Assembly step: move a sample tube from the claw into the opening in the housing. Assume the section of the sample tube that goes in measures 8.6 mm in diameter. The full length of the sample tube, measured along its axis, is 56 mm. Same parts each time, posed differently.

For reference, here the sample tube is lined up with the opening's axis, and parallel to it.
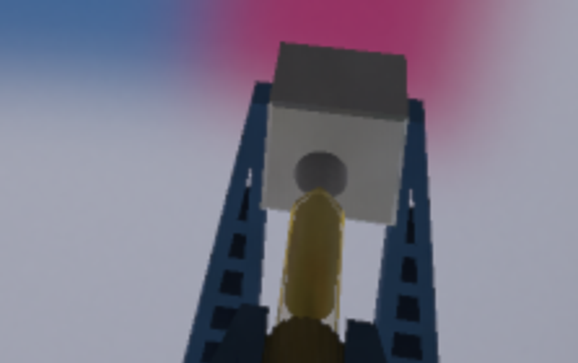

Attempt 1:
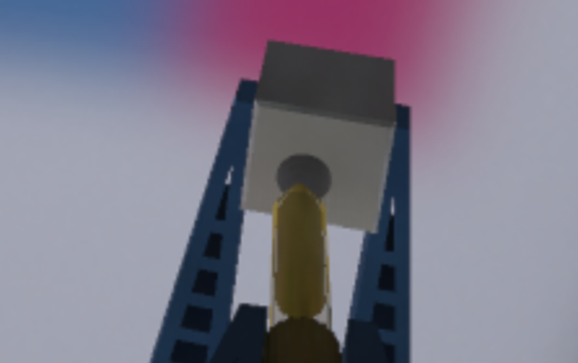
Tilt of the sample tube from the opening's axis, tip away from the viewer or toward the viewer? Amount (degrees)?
0°
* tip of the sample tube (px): (299, 188)
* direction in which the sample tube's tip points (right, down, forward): [0.14, -0.33, 0.93]

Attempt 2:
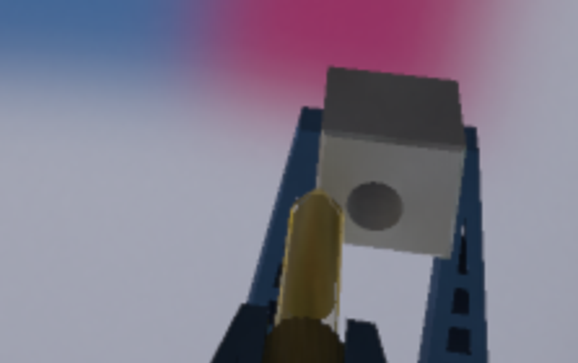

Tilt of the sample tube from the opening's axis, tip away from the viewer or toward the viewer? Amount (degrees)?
0°
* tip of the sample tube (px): (319, 193)
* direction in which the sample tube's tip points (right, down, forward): [0.20, -0.31, 0.93]

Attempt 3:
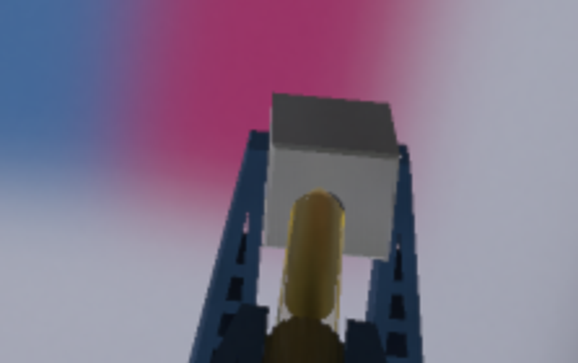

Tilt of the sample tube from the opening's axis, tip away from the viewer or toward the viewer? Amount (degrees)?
toward, 4°
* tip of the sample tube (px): (319, 192)
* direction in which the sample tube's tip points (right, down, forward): [0.21, -0.32, 0.93]

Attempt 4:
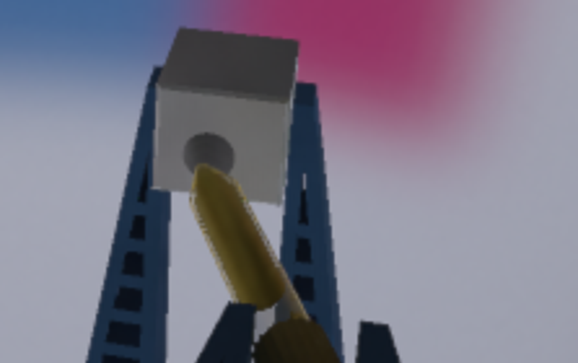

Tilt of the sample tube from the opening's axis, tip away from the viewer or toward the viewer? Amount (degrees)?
toward, 1°
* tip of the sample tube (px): (201, 168)
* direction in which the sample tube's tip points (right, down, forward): [-0.22, -0.42, 0.88]

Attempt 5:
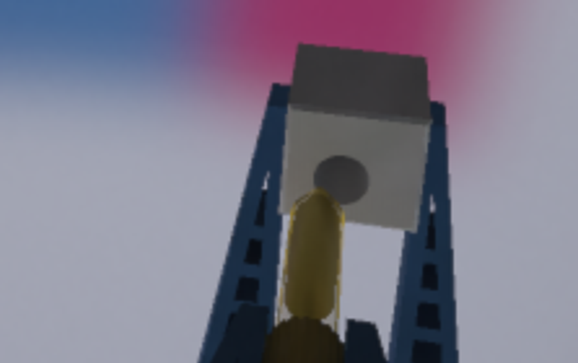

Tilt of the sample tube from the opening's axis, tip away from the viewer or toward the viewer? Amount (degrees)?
0°
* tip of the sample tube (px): (319, 192)
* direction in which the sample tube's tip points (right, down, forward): [0.21, -0.32, 0.93]

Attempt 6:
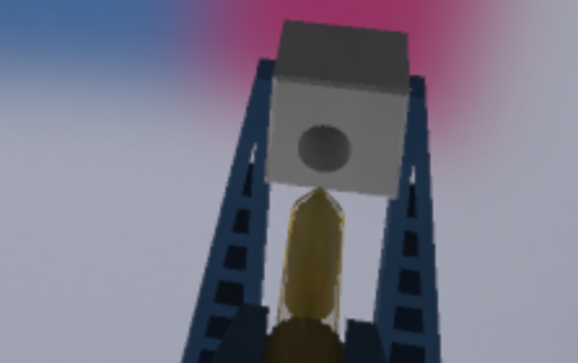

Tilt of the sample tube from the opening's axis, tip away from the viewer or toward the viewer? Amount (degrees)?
0°
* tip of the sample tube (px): (319, 192)
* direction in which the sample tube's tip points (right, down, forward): [0.21, -0.32, 0.93]
